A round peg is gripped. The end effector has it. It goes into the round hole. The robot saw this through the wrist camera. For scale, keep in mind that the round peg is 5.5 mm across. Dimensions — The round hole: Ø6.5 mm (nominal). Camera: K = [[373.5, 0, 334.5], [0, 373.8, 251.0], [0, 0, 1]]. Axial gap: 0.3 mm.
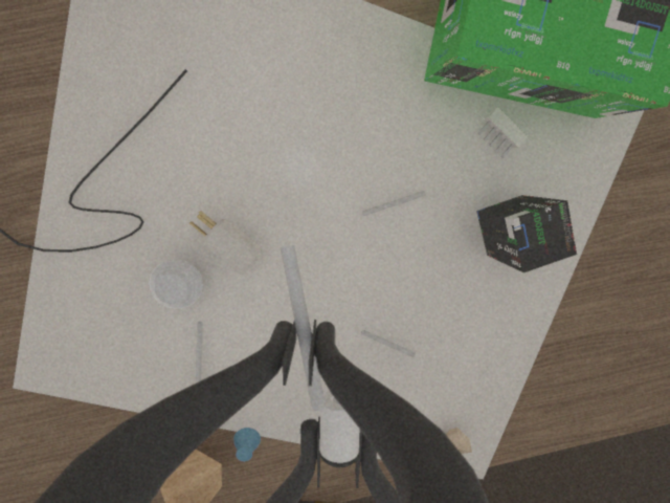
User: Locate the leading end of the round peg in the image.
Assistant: [319, 410]

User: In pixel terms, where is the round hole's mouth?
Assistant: [340, 398]

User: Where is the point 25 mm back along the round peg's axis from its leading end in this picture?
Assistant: [306, 346]

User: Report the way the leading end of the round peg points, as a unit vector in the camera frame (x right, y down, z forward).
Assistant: [0.19, 0.98, 0.02]

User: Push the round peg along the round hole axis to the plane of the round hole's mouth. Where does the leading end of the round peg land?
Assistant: [319, 411]

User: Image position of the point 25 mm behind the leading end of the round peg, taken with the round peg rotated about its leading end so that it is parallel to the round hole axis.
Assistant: [320, 348]

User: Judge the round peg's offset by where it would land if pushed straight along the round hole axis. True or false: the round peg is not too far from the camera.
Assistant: True

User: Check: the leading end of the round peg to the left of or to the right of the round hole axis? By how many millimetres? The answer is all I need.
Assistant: 8.0 mm left

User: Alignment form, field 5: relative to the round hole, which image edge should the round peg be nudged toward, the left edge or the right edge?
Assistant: Right edge

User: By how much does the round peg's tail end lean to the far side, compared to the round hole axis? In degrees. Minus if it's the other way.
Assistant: 9

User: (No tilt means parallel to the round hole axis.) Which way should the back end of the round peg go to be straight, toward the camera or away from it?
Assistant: Toward the camera, by 9°.

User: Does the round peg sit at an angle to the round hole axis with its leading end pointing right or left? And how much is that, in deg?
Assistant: 12 deg right

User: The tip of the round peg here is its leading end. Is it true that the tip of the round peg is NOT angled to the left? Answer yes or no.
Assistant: yes
